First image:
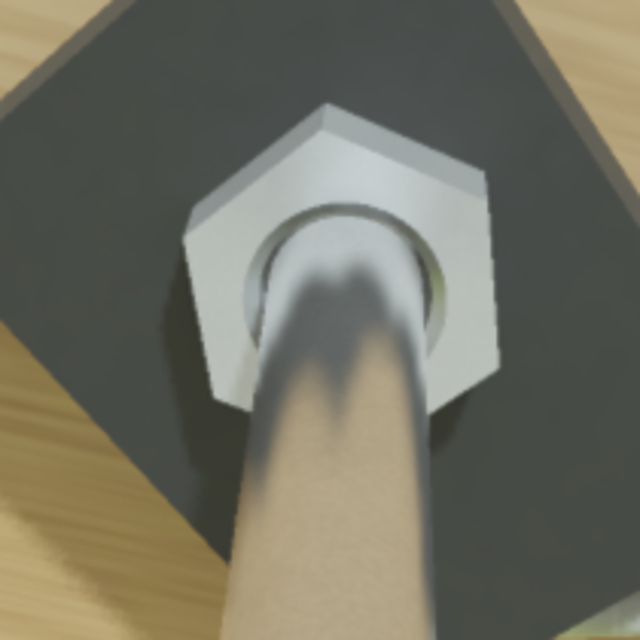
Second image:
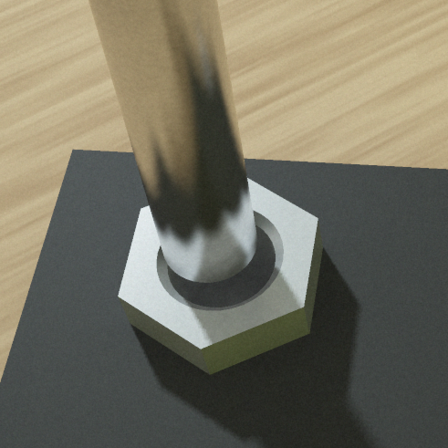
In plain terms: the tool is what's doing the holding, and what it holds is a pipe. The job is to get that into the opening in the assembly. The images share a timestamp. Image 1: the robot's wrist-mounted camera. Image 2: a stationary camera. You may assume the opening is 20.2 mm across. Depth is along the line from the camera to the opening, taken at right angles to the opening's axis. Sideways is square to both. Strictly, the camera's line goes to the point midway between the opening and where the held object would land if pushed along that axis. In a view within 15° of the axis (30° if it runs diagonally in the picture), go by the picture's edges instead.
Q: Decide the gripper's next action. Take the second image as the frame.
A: Tilt the pipe's tail end 2° left and 2° to the far side, pivoting on its tip. Move the pipe 1 mm right and 2 mm to the near side. Then push it straight in.
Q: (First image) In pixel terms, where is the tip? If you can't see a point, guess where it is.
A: (345, 291)
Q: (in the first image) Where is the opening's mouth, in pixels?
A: (344, 304)
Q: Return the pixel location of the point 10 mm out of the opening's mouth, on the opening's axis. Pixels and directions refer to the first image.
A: (341, 340)
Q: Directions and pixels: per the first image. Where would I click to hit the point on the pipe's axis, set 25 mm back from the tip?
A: (340, 400)
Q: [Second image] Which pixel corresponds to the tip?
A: (210, 242)
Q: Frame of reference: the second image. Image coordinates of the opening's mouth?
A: (220, 256)
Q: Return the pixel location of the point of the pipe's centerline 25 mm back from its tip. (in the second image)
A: (191, 162)
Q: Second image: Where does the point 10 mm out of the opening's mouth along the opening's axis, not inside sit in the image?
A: (211, 225)
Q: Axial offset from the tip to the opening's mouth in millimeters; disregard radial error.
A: 2 mm
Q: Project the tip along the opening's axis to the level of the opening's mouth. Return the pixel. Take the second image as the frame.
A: (212, 248)
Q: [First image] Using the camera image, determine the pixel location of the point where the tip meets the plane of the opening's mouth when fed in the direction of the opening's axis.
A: (346, 283)
